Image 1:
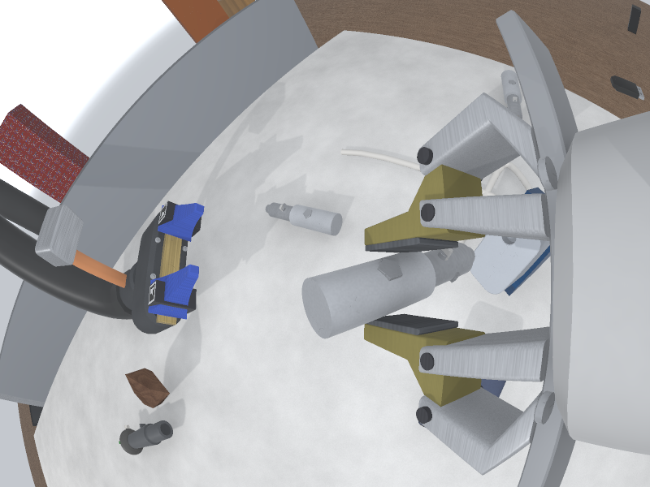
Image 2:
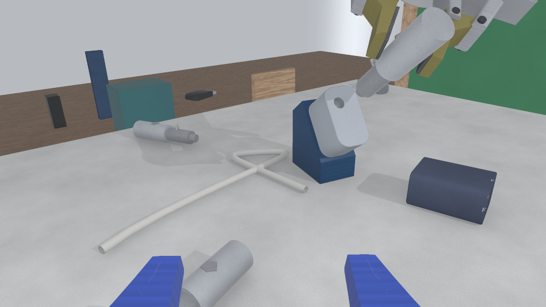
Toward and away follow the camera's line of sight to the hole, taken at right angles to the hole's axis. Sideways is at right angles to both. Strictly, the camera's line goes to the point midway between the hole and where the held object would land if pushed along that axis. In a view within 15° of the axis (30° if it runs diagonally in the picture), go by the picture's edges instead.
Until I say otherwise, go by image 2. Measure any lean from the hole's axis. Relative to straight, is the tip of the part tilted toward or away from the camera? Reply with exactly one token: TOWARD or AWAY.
AWAY
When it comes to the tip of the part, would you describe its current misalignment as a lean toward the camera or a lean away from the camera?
Away
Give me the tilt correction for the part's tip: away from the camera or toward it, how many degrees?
Toward the camera, 2°
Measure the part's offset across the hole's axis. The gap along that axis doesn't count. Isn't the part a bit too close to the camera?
Yes
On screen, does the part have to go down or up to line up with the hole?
Up
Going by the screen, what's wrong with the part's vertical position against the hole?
It's low
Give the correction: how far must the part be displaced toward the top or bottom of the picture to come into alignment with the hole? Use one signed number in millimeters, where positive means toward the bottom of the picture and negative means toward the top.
-4 mm
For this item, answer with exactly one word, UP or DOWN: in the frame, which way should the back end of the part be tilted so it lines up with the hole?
DOWN
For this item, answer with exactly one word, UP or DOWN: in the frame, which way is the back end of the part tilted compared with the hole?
UP
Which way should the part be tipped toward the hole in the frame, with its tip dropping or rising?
rising
